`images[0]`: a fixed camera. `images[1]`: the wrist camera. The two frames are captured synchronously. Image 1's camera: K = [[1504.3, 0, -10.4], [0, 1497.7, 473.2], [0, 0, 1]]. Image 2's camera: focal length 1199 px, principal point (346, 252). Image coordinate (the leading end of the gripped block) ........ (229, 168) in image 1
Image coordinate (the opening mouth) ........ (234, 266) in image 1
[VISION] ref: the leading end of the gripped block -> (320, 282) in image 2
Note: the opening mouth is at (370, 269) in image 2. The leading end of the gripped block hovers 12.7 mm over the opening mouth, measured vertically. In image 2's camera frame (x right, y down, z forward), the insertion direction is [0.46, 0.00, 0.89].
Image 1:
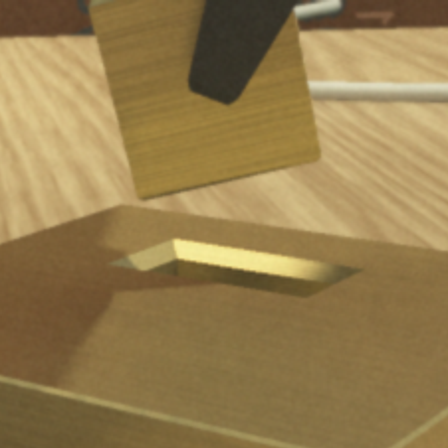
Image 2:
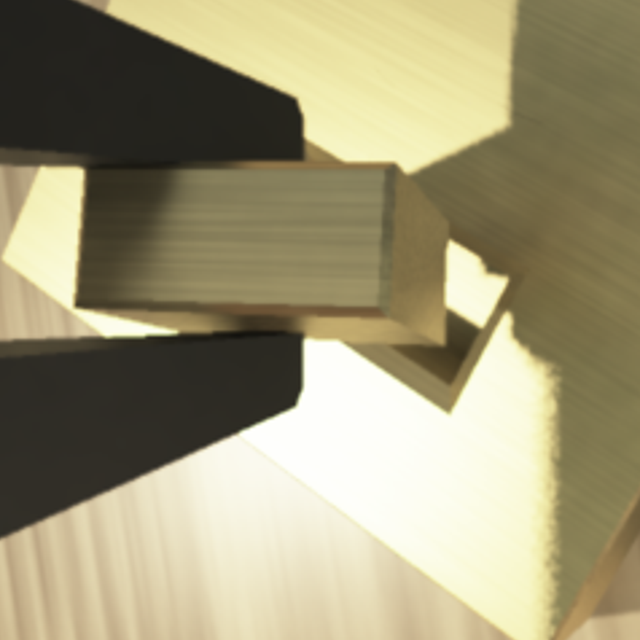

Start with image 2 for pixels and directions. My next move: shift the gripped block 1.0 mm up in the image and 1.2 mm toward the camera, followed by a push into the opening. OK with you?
No. That move goes the wrong way. Tilt the gripped block's tail end 8 degrees down in the image and 15 degrees away from the camera, pivoting on its leading end. Turn it 29 degrees clockwise, as seen from its tail end. Move the gripped block 1.0 mm up in the image and 1.2 mm away from the camera. Then guide it straight in.
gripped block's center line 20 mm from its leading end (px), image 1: (195, 17)
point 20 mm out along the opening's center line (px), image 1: (242, 112)
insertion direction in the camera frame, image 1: [0.02, 0.92, 0.38]
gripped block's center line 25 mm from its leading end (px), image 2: (233, 238)
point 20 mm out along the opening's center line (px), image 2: (266, 272)
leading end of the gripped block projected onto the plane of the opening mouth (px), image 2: (381, 279)
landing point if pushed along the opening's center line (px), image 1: (225, 264)
